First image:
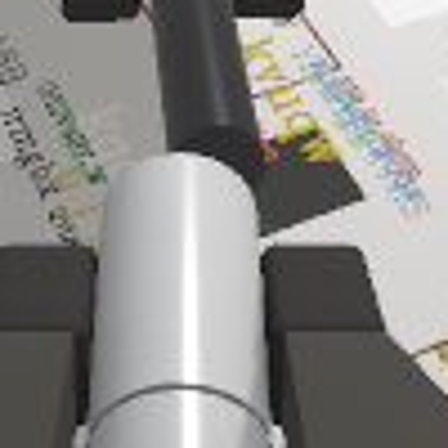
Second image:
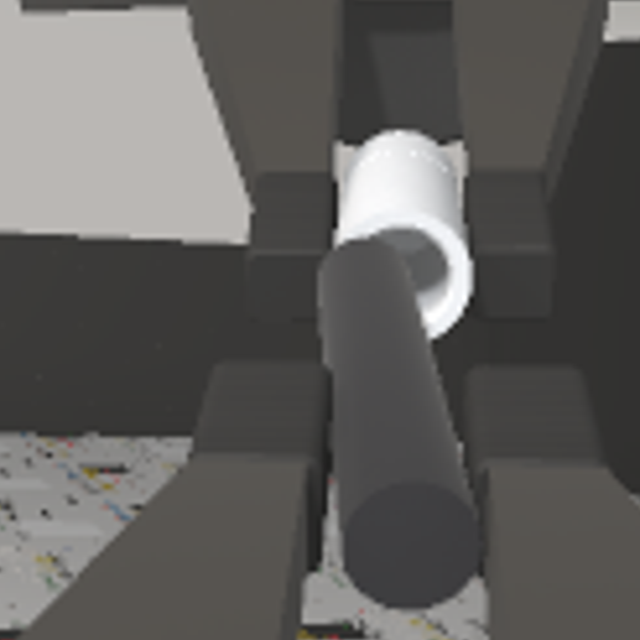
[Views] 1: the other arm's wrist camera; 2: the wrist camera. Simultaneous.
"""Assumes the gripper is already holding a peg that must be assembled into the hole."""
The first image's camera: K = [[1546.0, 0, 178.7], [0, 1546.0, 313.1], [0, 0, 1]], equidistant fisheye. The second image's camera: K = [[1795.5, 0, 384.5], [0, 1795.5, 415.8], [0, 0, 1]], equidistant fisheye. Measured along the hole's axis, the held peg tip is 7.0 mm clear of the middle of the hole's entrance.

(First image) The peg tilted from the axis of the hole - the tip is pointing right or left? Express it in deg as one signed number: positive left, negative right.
-4
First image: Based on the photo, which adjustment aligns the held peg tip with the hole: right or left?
Left
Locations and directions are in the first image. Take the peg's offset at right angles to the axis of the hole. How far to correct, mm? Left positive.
3.9 mm
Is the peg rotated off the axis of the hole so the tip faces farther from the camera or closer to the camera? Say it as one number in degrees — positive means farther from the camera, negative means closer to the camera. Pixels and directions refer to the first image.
-1
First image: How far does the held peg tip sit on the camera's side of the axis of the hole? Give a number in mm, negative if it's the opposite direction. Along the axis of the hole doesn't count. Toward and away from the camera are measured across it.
+1.3
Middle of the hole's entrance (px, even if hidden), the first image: [179, 218]
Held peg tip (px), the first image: [217, 166]
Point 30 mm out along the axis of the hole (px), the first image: [179, 66]
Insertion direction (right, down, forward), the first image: [0.00, 0.63, -0.78]
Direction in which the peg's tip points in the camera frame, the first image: [0.07, 0.61, -0.79]
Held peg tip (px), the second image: [363, 283]
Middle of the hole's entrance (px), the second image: [401, 278]
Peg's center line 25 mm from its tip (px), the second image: [377, 359]
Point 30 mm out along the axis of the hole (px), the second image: [402, 363]
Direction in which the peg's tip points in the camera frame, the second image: [-0.06, -0.34, 0.94]
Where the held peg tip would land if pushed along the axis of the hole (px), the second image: [365, 266]
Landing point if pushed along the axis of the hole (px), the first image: [219, 206]
